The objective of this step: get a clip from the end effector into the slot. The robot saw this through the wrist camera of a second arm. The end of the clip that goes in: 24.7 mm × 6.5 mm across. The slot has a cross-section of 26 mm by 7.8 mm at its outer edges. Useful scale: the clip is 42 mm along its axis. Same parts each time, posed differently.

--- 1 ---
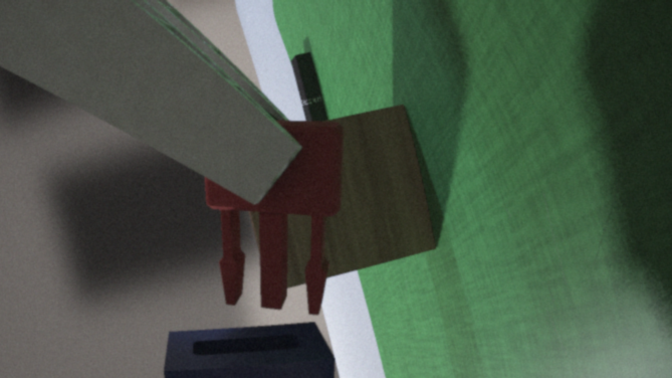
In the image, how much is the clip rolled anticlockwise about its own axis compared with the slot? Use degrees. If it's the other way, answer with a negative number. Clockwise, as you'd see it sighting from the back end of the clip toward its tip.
-21.8

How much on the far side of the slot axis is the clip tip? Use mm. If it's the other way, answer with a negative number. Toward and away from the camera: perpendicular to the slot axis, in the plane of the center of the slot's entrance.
1

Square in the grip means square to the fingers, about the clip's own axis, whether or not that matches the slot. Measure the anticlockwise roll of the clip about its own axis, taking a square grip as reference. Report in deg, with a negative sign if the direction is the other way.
0.3
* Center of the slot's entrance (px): (246, 344)

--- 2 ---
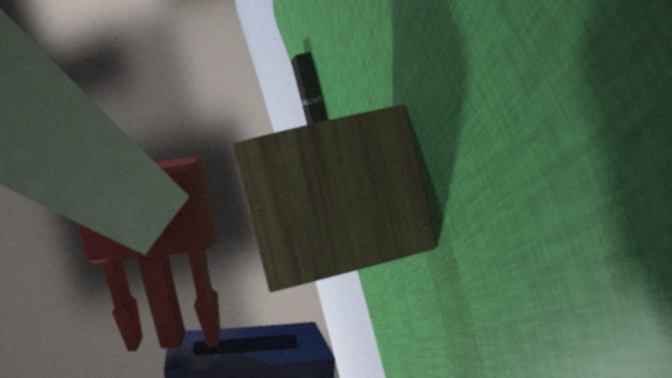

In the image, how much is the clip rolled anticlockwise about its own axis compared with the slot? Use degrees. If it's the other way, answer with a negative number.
-9.8

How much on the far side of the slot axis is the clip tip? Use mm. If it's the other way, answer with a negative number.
-1

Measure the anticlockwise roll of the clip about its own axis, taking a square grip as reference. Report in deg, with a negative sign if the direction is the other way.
-22.3
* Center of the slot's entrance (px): (246, 344)

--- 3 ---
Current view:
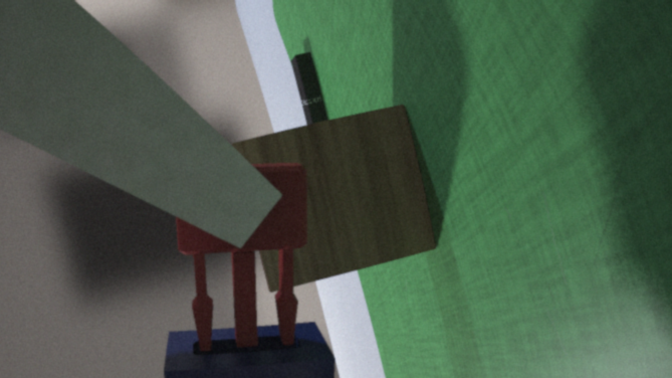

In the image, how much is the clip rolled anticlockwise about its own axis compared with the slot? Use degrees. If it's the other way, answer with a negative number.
0.0

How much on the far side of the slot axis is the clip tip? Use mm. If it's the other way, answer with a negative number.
0

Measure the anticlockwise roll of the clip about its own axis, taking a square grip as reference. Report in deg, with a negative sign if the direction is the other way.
0.0
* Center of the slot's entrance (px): (246, 344)

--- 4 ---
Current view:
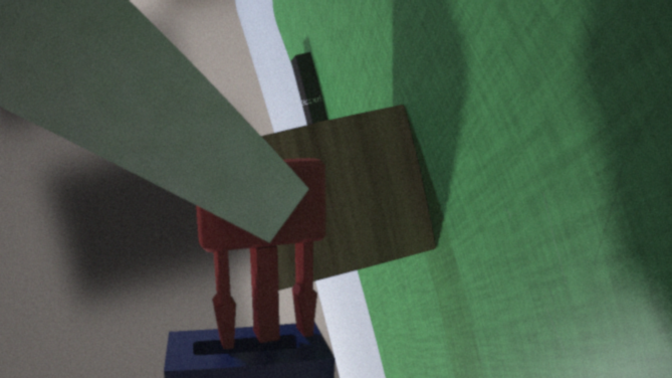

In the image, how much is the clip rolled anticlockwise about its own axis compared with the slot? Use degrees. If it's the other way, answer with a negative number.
7.7

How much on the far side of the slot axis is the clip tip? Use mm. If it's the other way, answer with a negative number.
1

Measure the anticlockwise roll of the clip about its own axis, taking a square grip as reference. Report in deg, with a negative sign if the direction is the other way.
0.0
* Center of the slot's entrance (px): (246, 344)

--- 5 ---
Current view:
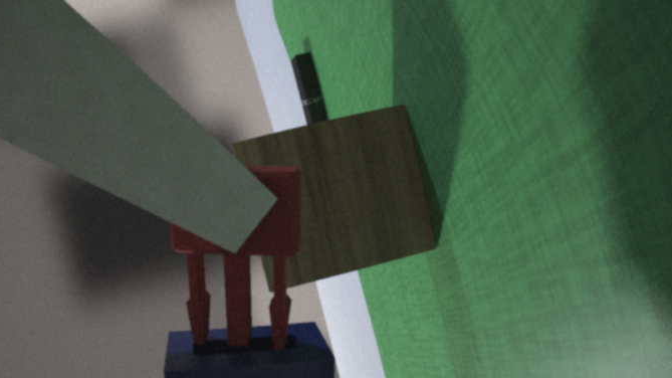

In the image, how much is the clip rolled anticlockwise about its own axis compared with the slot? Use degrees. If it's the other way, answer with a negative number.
-15.5

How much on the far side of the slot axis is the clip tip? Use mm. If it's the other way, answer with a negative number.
1

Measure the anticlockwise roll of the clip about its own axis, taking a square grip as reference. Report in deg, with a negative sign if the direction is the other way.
-15.5
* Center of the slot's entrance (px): (246, 344)

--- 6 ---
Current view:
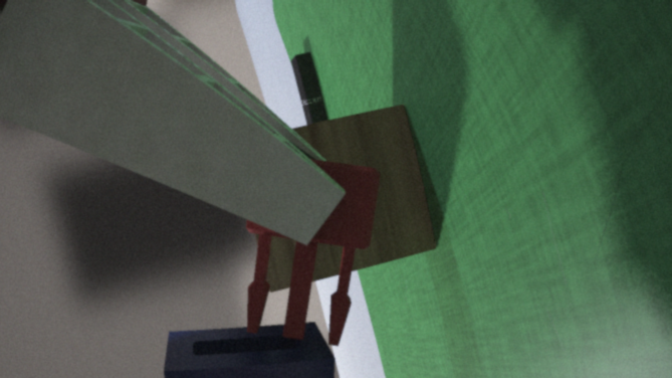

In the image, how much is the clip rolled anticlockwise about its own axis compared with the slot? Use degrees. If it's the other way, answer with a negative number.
-15.4

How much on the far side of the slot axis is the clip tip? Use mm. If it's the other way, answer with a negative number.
1

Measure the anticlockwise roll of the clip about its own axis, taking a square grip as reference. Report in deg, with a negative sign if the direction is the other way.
-1.1
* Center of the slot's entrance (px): (246, 344)

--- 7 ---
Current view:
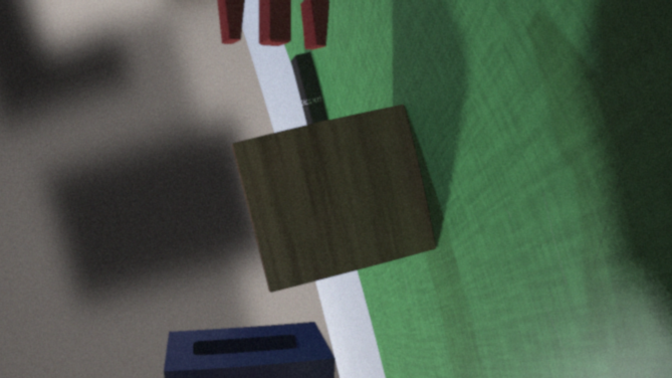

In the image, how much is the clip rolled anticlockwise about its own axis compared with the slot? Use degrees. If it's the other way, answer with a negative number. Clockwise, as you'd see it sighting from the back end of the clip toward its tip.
13.9

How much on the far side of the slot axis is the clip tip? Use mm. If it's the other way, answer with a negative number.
1
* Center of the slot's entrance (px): (246, 344)

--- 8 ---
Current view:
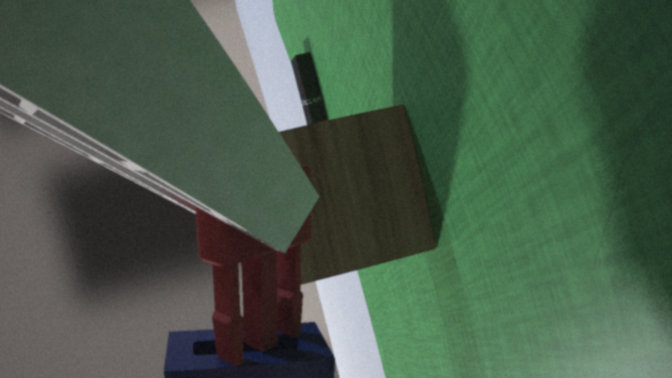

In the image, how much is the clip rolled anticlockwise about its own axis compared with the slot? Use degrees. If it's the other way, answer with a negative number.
37.3

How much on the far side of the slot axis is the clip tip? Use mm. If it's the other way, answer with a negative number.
-1

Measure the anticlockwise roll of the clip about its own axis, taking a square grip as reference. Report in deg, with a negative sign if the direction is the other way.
13.0
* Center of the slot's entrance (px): (246, 344)
